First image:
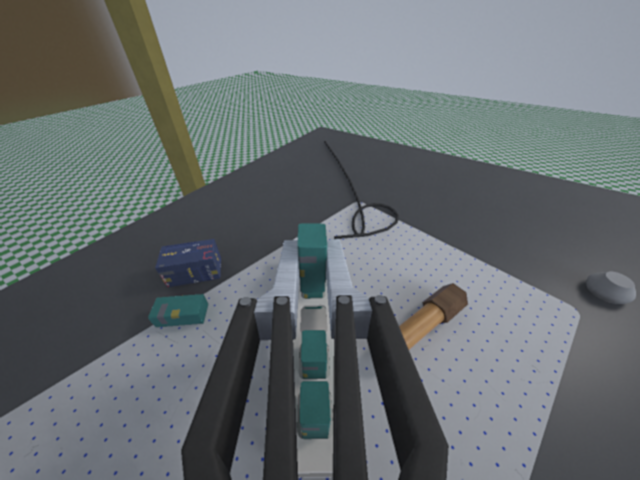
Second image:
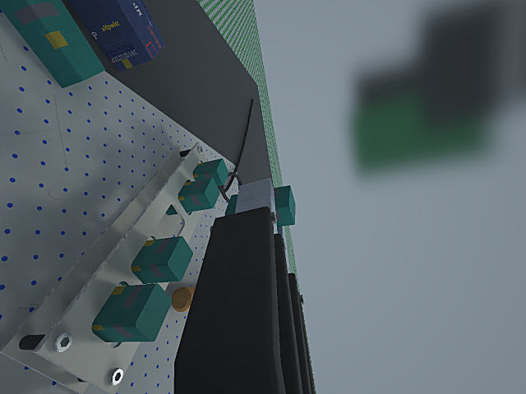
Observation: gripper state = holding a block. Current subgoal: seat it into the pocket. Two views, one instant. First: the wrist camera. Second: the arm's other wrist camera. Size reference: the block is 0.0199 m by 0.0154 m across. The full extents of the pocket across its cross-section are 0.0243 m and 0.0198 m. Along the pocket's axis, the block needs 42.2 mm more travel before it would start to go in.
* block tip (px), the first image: (312, 280)
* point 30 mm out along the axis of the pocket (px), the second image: (213, 218)
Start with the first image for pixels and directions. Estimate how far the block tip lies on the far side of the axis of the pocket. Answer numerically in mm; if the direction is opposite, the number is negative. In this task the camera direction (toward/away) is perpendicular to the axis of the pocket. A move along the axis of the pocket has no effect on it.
1.7
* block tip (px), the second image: (232, 213)
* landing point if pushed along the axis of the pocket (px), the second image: (173, 222)
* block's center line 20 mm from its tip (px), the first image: (312, 257)
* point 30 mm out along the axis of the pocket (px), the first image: (313, 294)
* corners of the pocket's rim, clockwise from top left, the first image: (300, 305), (326, 304), (327, 333), (299, 334)
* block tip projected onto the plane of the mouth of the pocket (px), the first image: (313, 316)
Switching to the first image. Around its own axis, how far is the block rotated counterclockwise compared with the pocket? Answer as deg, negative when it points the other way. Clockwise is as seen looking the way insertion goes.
0
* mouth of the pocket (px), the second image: (172, 224)
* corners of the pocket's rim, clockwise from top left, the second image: (172, 201), (186, 222), (172, 248), (156, 226)
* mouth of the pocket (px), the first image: (313, 318)
